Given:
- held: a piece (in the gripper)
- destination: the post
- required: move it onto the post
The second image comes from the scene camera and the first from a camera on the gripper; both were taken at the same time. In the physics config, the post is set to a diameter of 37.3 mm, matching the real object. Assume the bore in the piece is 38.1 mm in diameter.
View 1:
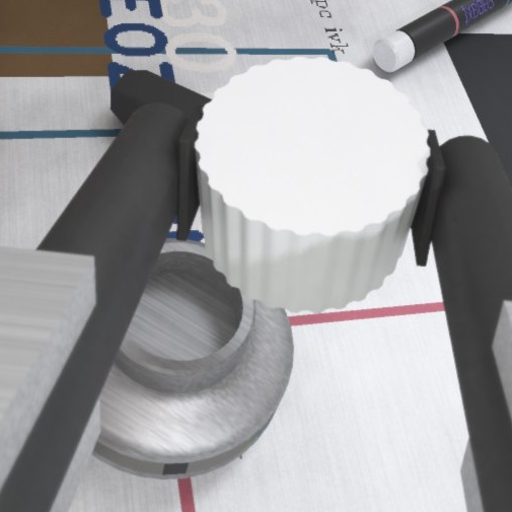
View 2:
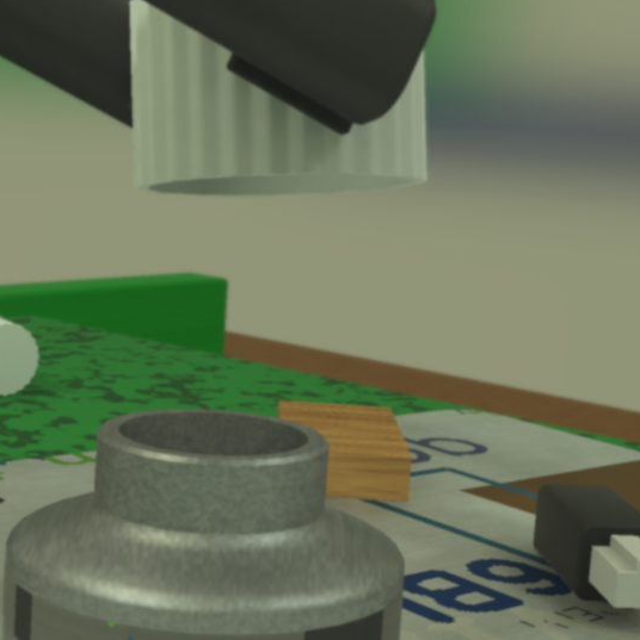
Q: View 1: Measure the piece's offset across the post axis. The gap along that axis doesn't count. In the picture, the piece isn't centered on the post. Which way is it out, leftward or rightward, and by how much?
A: Rightward, 21.6 mm
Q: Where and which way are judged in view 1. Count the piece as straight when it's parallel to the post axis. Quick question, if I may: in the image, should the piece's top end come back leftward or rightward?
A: It should come back 8.6° rightward.
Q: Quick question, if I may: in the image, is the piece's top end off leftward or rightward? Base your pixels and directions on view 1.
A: It is off 8.6° leftward.
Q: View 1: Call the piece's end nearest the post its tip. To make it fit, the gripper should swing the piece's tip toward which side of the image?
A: Left
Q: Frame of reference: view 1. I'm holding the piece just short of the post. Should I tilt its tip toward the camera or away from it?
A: Toward the camera.
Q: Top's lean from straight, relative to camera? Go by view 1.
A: 2.8° toward the camera.
